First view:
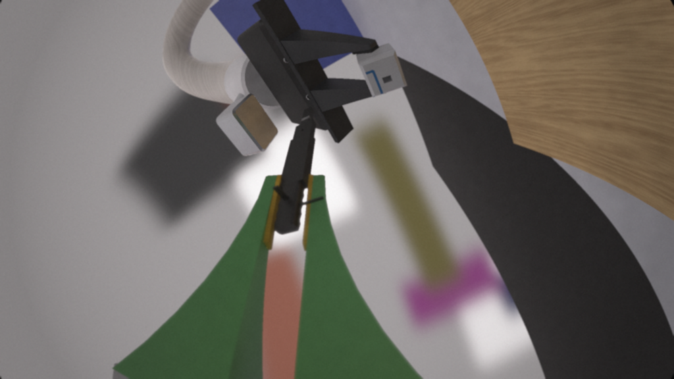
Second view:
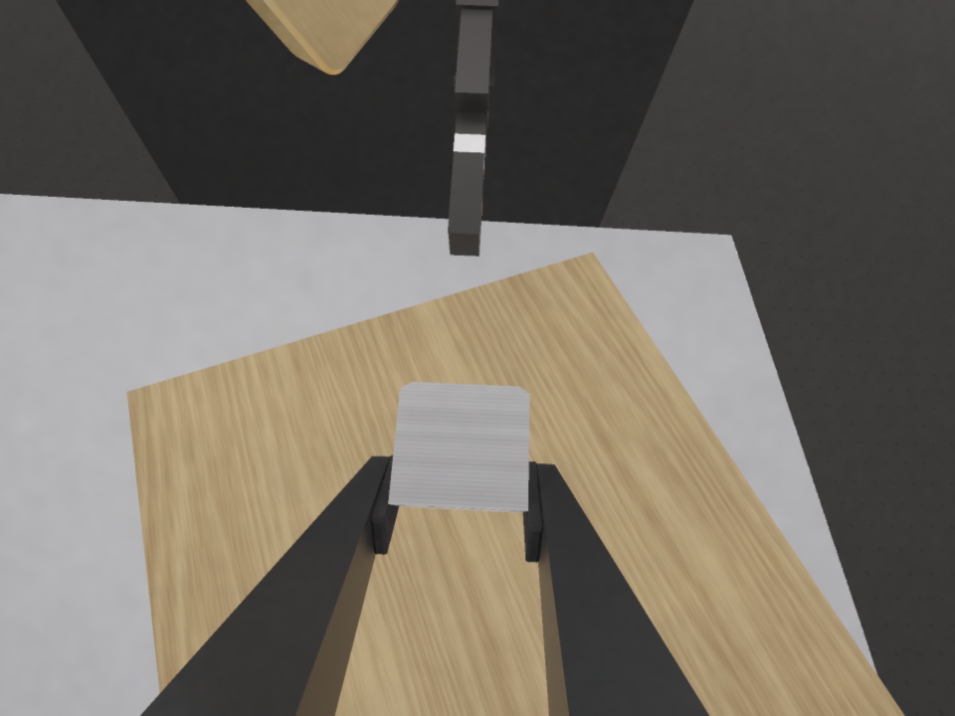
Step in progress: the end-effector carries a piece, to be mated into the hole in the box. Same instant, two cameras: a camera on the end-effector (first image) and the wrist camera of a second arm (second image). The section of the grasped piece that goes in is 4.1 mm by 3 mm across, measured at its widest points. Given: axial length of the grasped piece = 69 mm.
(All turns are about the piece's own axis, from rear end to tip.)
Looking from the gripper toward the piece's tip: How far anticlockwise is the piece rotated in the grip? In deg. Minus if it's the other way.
26

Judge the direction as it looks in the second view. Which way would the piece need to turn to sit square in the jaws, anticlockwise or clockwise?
anticlockwise

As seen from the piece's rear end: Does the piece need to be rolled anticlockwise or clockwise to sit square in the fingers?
clockwise

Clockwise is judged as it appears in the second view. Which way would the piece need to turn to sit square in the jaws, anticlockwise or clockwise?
anticlockwise

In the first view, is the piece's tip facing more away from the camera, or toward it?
away
